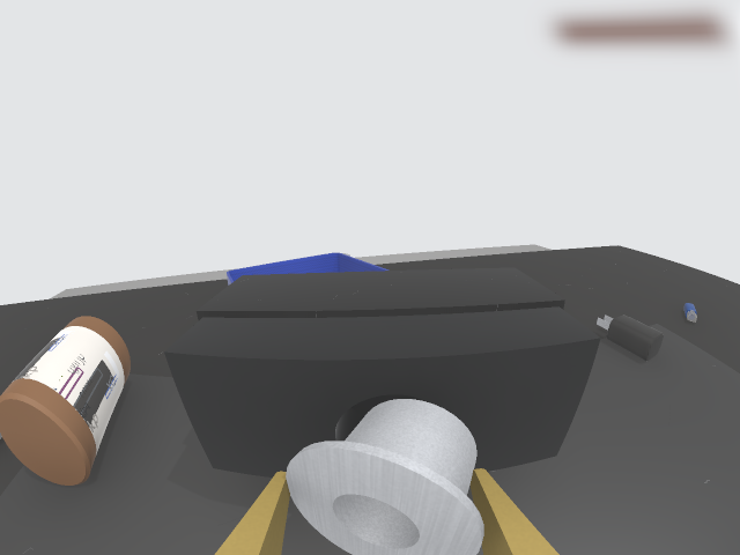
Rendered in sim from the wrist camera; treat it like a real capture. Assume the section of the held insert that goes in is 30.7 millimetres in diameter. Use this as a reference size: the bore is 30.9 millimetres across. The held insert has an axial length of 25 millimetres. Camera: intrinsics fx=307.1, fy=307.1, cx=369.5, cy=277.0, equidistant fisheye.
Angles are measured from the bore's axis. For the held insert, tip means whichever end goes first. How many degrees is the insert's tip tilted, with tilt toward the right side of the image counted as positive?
24.3°

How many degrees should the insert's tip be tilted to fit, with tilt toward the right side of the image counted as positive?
-24.3°

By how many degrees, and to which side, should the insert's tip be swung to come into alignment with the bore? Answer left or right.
24.3 degrees, left

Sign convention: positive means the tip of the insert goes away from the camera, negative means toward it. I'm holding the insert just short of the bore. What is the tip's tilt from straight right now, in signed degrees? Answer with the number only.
8.0

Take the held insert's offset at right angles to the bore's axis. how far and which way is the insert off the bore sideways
6.1 mm right

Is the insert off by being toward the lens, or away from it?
Toward the lens, 3.3 mm.
